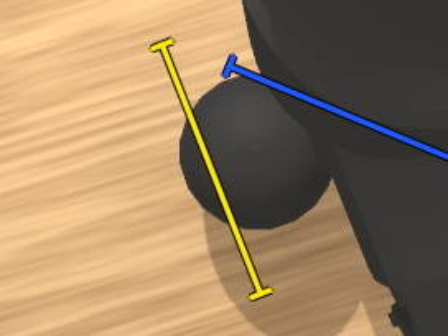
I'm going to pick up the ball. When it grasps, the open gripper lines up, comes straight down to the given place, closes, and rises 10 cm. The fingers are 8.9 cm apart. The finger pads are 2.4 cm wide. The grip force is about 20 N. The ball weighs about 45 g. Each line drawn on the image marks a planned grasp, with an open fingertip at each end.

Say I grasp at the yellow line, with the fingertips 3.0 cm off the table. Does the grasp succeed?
Yes
